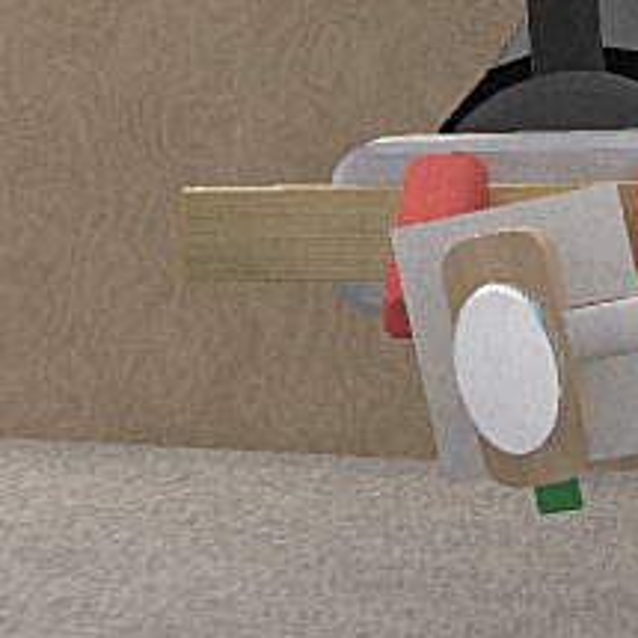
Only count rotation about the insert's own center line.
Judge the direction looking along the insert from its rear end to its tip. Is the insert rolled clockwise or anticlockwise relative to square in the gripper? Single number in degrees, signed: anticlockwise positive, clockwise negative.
-12

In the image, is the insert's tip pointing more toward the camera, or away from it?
toward

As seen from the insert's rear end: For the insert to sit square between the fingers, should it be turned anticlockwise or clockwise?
anticlockwise
